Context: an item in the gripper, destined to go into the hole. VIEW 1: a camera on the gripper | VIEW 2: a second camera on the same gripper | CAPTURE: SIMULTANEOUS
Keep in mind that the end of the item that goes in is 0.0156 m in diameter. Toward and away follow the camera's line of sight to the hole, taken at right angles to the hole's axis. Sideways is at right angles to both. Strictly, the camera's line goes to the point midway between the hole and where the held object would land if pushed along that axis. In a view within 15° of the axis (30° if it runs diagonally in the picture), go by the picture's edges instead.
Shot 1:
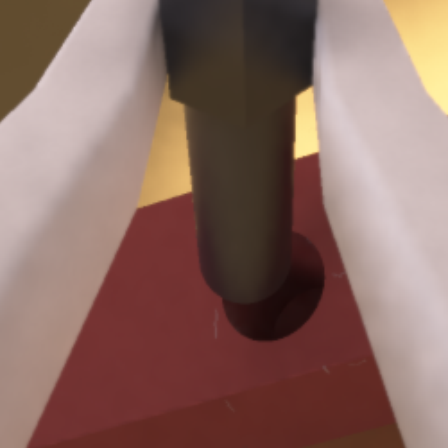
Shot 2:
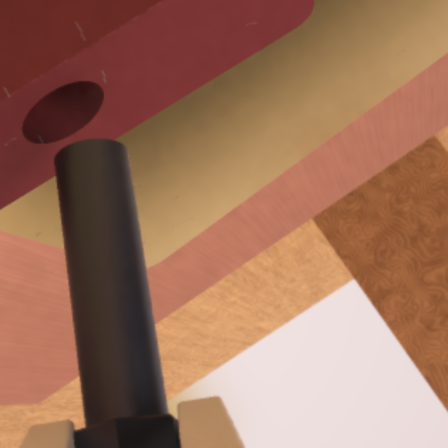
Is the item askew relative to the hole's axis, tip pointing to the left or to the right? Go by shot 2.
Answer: right

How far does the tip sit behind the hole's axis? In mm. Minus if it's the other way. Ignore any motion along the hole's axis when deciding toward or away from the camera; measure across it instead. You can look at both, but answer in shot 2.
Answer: -1.0
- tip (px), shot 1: (245, 256)
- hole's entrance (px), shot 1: (272, 283)
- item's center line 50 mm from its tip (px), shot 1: (239, 85)
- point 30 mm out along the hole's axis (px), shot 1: (204, 201)
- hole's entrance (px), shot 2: (63, 113)
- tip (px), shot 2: (91, 157)
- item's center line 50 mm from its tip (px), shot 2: (123, 393)
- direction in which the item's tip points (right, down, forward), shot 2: [-0.14, -0.93, 0.33]
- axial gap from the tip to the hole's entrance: 12.8 mm
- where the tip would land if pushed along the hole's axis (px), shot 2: (62, 111)
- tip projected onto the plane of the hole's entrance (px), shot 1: (272, 289)

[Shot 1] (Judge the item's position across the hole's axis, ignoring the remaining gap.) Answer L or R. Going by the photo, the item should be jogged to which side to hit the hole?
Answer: R

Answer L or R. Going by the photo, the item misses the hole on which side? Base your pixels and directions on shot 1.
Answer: L
